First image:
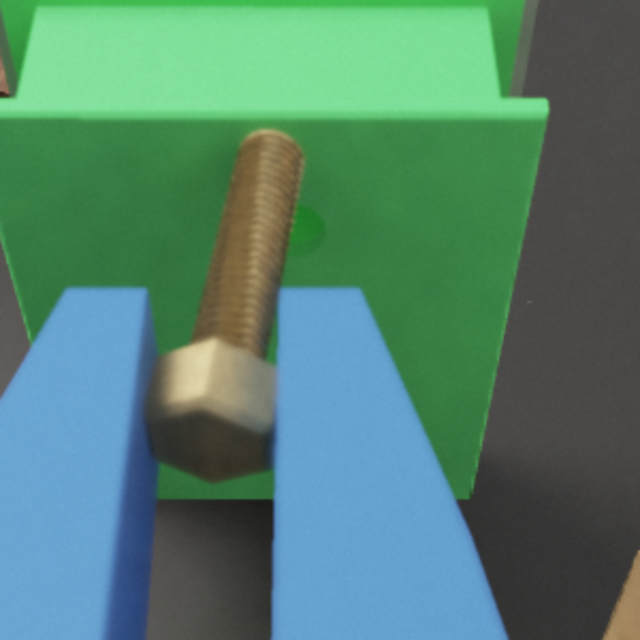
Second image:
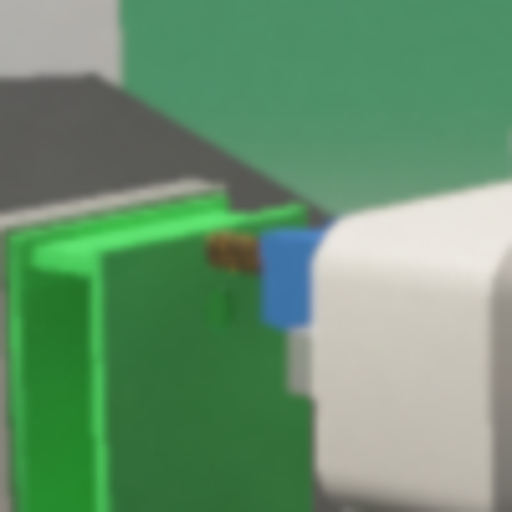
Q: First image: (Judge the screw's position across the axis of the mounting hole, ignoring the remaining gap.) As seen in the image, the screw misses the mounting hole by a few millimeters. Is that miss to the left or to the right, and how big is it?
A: To the left, 2 mm
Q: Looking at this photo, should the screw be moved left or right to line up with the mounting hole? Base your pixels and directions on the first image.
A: It should be moved right.
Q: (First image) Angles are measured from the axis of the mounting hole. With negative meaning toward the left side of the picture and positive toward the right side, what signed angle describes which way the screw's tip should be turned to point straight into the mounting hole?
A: -7.4°
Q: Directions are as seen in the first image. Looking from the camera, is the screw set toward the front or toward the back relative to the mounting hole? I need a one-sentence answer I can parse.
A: It is set toward the front.
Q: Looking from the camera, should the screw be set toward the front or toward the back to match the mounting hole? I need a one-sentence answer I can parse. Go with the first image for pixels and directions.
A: It should be set toward the back.
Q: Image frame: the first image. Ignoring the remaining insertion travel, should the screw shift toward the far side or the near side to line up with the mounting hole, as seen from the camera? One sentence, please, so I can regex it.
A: It should shift toward the far side.
